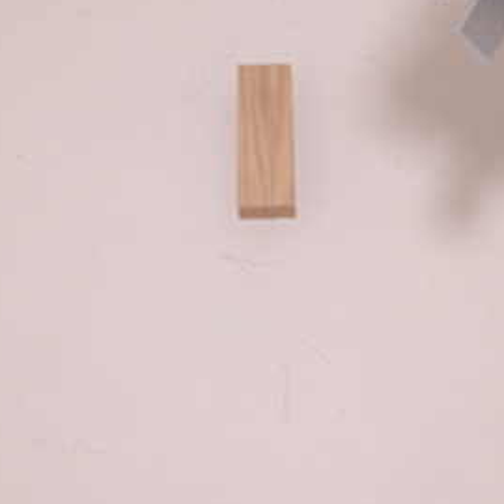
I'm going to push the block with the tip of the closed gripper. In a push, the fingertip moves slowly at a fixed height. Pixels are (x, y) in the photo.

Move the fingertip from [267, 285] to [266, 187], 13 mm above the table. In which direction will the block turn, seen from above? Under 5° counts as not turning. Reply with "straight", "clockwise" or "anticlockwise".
straight
